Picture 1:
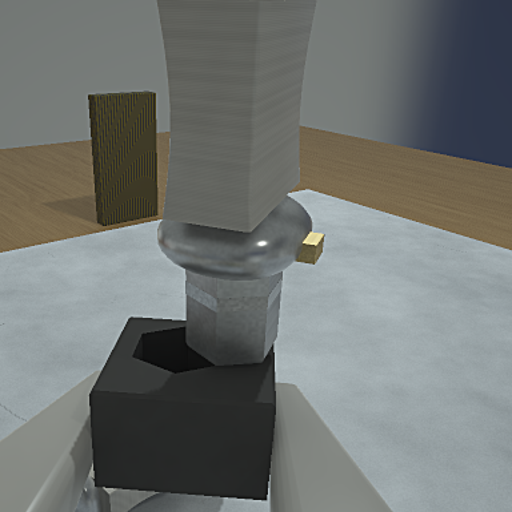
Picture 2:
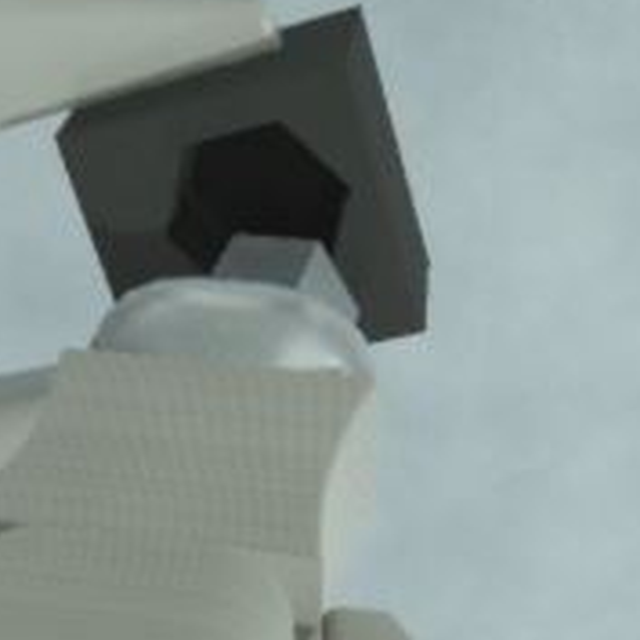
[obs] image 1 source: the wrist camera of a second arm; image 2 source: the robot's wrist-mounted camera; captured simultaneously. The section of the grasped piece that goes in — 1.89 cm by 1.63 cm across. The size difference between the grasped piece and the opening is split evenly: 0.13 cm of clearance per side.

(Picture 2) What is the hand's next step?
Tilt the grasped piece's tail end 5° to the right and 2° toward the viewer, pivoting on its leading end. Turn it 17° anticlockwise, as seen from its tail end. Shift the grasped piece 5.1 mm to the left and 8.8 mm toward the viewer. Then slide it straight in.
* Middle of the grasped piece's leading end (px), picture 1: [232, 343]
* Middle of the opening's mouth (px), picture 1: [182, 347]
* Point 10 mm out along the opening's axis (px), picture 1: [183, 303]
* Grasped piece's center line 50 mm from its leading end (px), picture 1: [242, 79]
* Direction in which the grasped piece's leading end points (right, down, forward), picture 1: [-0.02, 0.86, 0.51]
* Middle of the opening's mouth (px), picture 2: [256, 212]
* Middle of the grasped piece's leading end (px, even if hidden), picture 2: [277, 301]
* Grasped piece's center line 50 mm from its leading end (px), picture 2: [166, 538]
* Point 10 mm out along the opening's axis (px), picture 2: [245, 246]
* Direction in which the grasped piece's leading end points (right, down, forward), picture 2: [0.26, -0.48, 0.83]
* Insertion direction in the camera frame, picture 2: [0.18, -0.48, 0.86]
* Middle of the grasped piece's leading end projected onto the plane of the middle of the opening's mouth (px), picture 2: [279, 294]
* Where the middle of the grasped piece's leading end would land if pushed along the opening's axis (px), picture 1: [231, 351]
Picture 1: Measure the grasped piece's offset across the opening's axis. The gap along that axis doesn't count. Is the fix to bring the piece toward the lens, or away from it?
Away from the lens, 1.0 mm.
